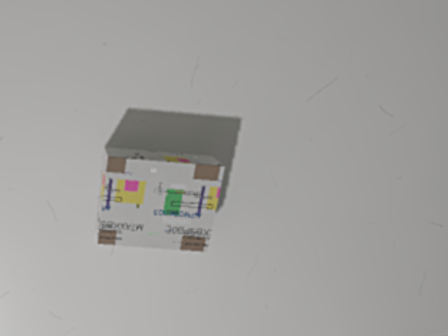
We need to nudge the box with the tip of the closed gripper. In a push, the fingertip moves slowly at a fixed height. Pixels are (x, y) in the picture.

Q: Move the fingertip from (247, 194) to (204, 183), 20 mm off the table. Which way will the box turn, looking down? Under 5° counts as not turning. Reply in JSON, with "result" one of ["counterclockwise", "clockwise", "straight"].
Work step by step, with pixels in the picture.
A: In the picture, it goes mostly left.
The center of mass is at (155, 199). Projected to the push's height, it's at (157, 203).
The push's line passes above the center of mass.
Pushing left, above the center of mass, turns it counterclockwise.
Answer: {"result": "counterclockwise"}
